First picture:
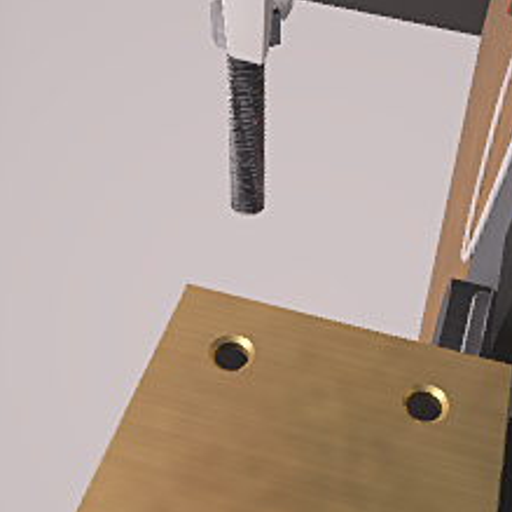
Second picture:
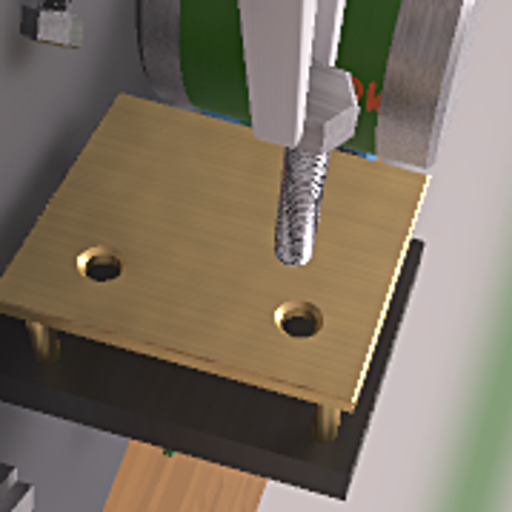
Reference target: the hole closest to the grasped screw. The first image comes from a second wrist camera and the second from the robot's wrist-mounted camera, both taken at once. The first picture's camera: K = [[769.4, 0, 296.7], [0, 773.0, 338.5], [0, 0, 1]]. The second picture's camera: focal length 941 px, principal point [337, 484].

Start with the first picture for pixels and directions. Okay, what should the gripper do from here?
Swing the grasped screw's rear end 12° closer to the camera, pivoting on its tip. Shift the grasped screw 2.6 mm left and 10.5 mm closer to the camera. Then slide it straight in.
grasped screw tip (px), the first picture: [247, 207]
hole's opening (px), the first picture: [231, 352]
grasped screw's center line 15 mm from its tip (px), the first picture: [246, 125]
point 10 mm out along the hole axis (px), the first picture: [231, 319]
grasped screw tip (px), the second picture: [293, 250]
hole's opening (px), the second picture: [299, 319]
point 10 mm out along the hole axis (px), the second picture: [302, 280]
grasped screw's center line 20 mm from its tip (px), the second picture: [305, 164]
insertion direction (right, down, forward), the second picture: [-0.09, 0.51, 0.86]
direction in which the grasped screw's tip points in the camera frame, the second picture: [-0.13, 0.32, 0.94]
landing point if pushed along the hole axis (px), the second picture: [285, 365]
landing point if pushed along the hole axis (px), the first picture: [245, 311]
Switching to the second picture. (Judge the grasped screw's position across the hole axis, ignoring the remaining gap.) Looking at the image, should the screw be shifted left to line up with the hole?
No
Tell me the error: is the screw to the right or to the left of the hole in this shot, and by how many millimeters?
To the left, 1.9 millimeters
